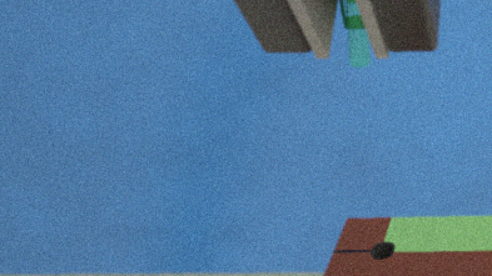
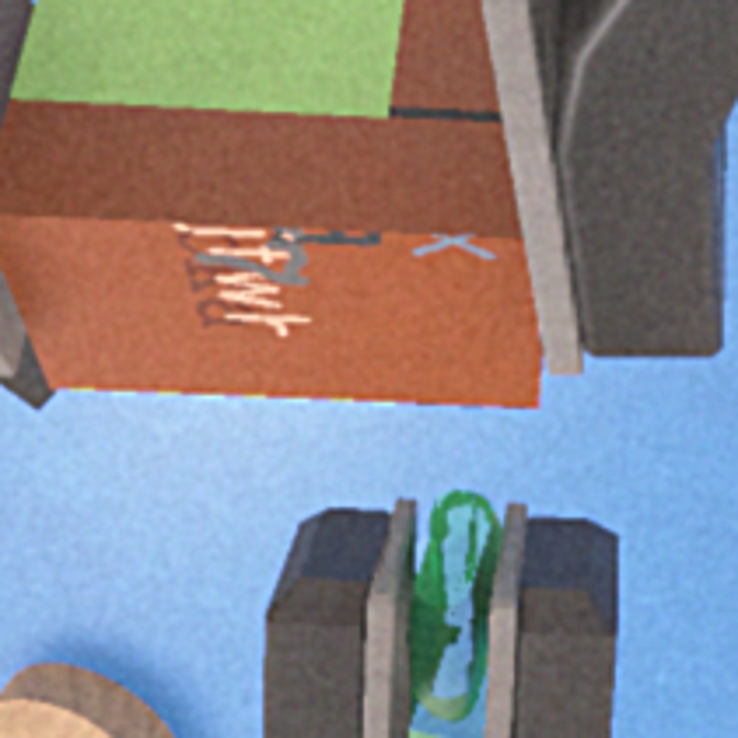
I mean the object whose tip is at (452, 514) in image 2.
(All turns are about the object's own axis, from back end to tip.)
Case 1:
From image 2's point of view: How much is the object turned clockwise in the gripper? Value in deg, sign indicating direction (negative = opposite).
12
